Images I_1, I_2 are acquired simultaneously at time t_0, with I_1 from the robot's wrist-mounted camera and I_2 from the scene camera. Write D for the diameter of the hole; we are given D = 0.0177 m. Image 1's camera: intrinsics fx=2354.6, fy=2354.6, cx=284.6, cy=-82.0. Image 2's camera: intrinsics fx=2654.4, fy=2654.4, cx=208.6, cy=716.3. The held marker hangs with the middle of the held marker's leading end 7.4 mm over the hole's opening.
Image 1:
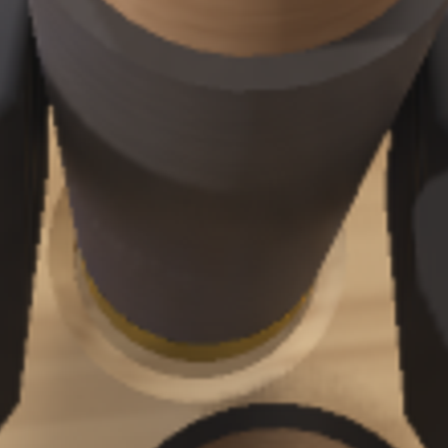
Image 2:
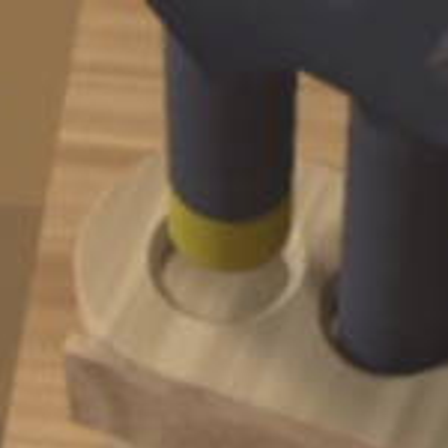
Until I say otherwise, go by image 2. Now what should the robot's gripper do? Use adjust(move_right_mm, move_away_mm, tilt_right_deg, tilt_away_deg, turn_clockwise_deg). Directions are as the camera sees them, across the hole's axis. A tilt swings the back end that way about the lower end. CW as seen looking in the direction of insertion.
adjust(-0.6, 0.3, 0, 0, 0)
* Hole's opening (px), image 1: [197, 249]
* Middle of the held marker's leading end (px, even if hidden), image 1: [200, 242]
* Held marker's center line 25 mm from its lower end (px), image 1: [208, 177]
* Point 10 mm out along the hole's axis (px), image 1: [200, 226]
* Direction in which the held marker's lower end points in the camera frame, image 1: [-0.05, 0.28, 0.96]
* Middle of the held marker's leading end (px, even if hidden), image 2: [230, 226]
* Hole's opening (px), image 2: [226, 257]
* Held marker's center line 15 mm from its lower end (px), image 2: [230, 155]
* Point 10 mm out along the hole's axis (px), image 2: [226, 212]
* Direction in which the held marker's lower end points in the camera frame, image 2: [0.01, 0.42, 0.91]
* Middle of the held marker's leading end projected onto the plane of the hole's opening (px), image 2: [231, 259]
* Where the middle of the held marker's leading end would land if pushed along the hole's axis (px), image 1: [198, 259]
